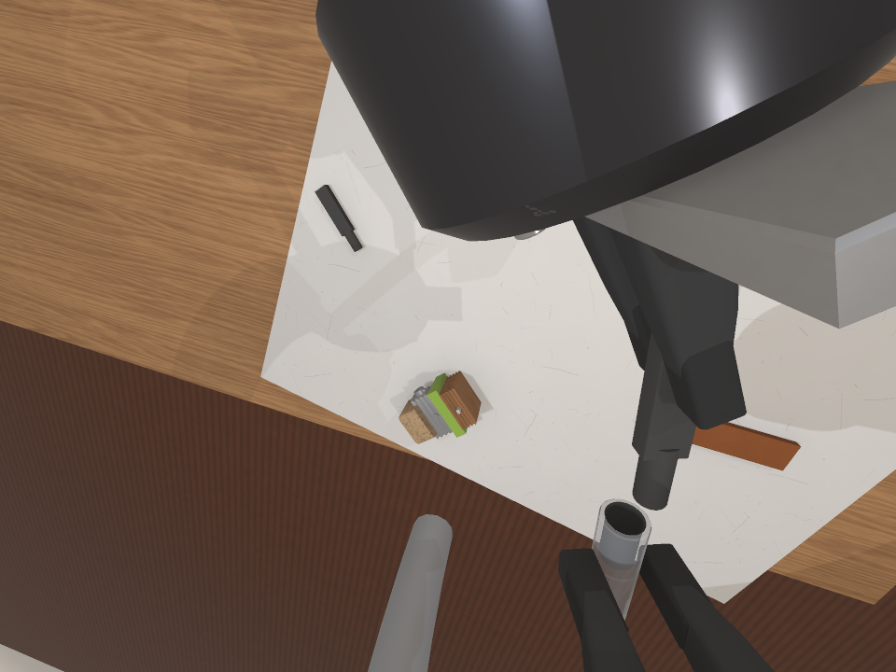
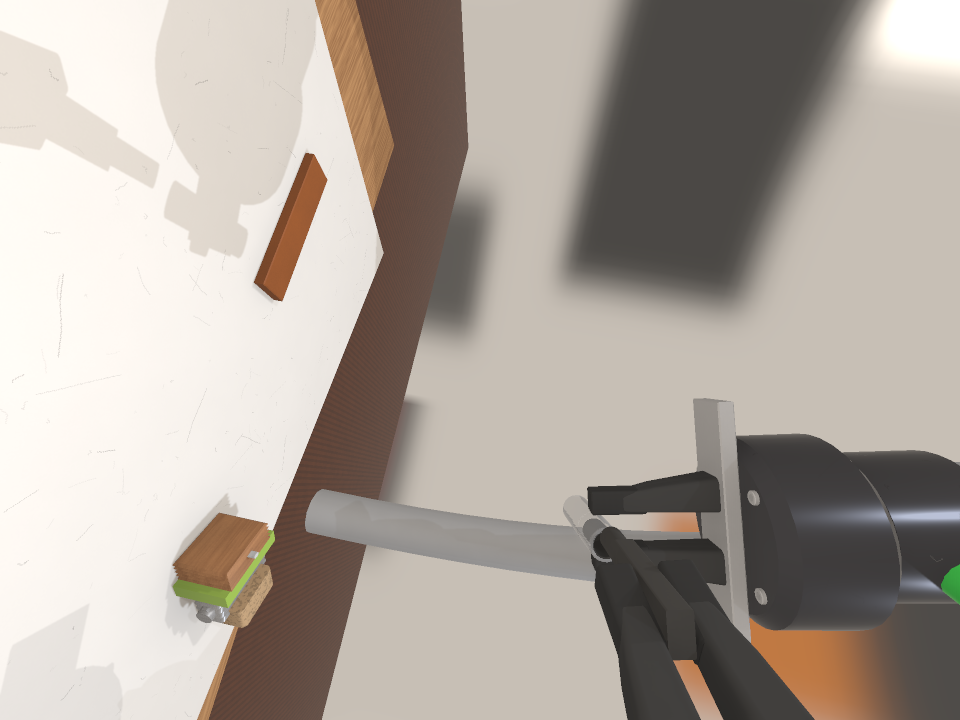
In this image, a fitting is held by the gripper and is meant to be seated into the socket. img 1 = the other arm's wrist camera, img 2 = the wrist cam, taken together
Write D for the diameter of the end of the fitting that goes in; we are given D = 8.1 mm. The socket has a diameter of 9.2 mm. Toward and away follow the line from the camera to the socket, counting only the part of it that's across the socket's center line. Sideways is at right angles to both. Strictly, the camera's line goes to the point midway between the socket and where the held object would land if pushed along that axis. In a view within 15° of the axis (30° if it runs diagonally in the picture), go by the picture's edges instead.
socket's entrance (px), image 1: (624, 517)
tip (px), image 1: (649, 498)
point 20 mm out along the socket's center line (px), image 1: (638, 461)
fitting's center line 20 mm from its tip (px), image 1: (662, 434)
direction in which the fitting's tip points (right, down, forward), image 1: [0.05, 0.92, 0.39]
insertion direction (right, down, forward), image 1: [0.04, 0.89, 0.45]
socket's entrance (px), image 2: (606, 545)
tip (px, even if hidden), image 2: (611, 537)
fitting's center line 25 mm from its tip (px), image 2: (635, 571)
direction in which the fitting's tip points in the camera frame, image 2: [0.03, 0.04, 1.00]
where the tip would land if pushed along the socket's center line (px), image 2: (604, 530)
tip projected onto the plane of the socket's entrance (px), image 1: (644, 515)
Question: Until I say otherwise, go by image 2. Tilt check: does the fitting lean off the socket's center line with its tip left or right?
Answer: right
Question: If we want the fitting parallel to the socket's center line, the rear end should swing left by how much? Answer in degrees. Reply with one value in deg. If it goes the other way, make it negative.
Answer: -4
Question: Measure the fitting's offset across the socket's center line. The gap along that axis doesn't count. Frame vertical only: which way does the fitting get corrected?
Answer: Toward the bottom
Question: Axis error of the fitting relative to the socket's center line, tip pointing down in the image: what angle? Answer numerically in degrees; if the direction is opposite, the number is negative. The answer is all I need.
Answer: 0
